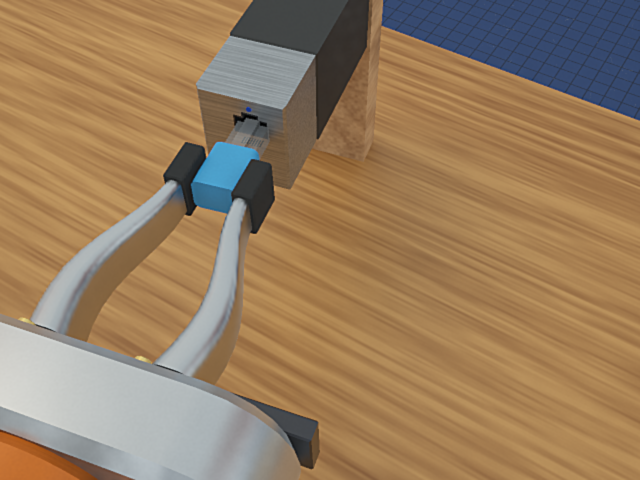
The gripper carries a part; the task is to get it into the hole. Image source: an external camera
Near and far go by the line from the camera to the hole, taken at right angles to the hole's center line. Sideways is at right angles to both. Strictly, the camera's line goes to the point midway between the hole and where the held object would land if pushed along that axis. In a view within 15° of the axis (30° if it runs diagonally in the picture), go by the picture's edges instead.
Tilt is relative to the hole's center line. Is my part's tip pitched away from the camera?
Yes.
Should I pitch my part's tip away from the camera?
No.
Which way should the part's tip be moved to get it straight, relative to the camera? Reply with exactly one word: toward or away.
toward
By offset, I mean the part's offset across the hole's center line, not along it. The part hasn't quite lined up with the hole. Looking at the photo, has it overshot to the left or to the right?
It has overshot to the right.
